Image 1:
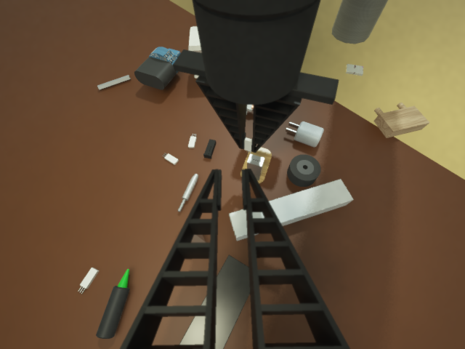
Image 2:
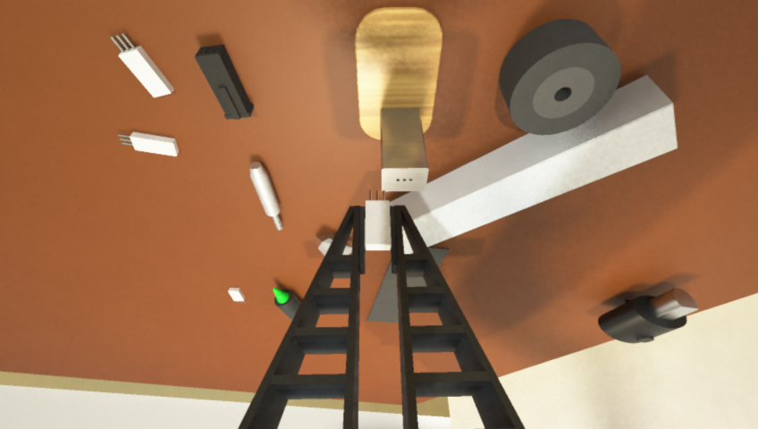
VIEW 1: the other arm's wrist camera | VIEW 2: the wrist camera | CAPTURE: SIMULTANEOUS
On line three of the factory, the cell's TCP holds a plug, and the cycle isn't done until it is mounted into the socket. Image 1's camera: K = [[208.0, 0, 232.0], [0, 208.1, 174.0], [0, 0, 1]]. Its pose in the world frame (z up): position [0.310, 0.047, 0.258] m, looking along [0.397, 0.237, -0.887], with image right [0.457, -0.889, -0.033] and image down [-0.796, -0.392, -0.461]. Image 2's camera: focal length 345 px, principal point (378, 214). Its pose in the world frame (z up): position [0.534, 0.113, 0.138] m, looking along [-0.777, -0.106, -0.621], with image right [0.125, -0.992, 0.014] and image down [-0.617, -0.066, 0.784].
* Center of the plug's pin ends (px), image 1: (248, 152)
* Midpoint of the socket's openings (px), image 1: (255, 160)
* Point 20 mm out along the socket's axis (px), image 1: (257, 150)
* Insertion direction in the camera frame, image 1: [0.03, 0.46, 0.89]
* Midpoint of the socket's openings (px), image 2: (404, 180)
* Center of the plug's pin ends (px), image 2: (377, 191)
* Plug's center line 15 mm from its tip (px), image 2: (377, 222)
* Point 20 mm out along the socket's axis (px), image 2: (407, 220)
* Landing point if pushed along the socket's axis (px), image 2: (376, 176)
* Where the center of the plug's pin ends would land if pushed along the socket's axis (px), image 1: (247, 156)

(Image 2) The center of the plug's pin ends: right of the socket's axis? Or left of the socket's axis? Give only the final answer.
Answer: Left

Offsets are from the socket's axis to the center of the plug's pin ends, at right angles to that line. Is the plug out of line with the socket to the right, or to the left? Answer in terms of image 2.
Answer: left

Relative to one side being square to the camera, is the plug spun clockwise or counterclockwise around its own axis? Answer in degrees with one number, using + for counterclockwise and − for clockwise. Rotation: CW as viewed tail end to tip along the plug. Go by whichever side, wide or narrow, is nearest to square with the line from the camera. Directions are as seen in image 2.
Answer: -2

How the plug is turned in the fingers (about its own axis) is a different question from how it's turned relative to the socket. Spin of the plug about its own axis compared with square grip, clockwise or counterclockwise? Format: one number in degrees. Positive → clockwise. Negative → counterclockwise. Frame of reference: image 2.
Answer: 2

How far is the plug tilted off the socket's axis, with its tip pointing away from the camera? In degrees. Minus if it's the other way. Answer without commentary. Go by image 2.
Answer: 0

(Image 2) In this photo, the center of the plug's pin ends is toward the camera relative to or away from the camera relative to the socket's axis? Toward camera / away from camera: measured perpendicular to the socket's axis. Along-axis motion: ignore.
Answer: Toward
